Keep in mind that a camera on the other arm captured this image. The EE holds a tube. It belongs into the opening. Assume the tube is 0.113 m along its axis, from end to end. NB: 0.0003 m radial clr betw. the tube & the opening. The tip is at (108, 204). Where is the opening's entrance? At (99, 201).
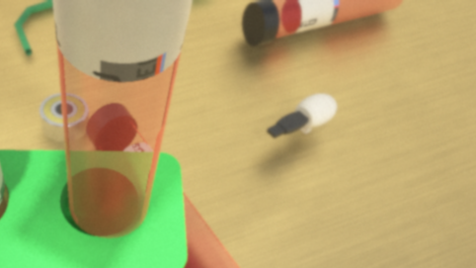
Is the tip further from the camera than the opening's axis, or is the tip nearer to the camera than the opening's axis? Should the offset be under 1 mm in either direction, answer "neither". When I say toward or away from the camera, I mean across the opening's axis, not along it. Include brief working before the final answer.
Tip at (108, 204), opening at (99, 201)
Gap along the axis ≈ 1.1 mm
Pushed straight in, it lands at (108, 206)
Its miss has a component of 5.3 px nearer to the camera
Scale that way ≈ 3.2 px/mm
Offset = 5.3 / 3.2 = 1.7 mm
Final answer: nearer

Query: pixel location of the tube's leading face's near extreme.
(107, 236)

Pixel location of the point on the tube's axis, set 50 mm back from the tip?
(117, 60)

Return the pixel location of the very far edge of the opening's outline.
(101, 167)

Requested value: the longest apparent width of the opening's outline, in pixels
79 px

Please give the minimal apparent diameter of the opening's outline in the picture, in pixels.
69 px

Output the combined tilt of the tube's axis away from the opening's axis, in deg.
0°
